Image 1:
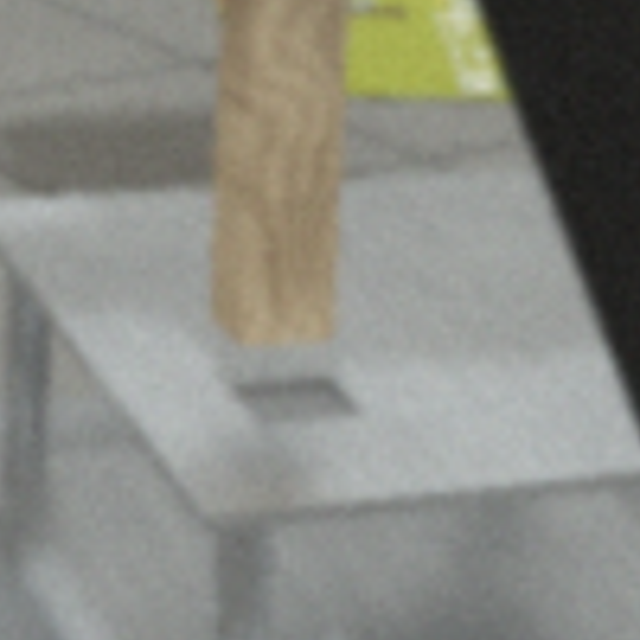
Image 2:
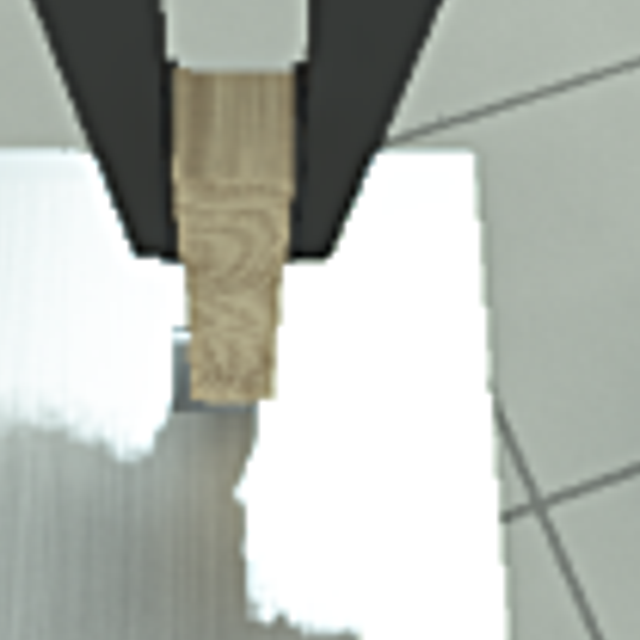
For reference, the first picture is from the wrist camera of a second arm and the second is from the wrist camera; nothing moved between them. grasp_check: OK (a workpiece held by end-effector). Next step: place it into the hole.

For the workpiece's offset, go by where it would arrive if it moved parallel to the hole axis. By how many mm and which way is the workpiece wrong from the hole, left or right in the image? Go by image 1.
3 mm left
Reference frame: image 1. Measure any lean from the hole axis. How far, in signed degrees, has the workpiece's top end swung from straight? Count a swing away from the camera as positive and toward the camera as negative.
+3°
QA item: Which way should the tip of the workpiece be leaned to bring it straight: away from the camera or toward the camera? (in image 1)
The tip should be leaned 3° away from the camera.
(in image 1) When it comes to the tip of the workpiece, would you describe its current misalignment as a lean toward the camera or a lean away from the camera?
Toward
